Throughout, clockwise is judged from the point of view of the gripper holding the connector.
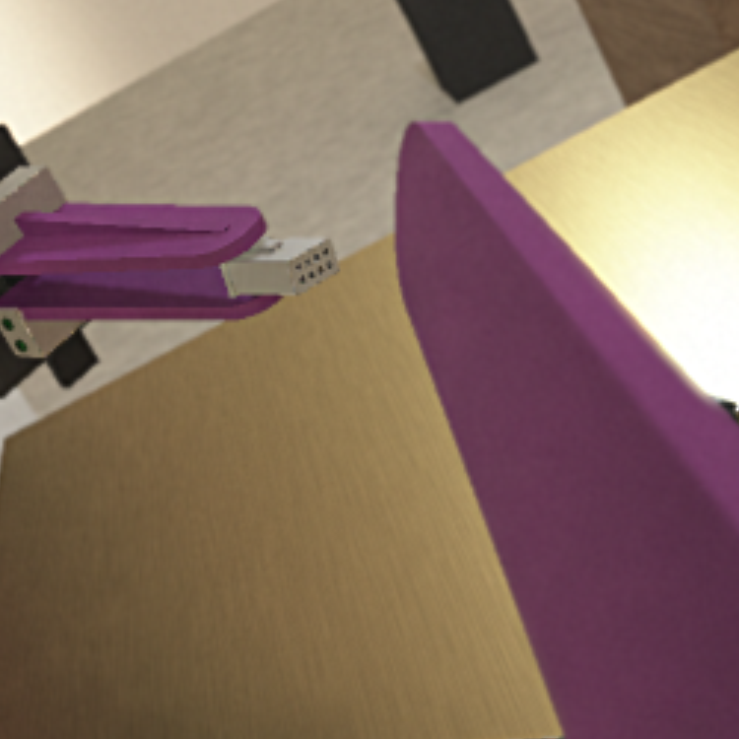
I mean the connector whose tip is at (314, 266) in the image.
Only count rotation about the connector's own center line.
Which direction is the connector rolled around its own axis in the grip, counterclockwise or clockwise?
Counterclockwise
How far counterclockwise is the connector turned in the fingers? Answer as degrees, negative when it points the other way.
13
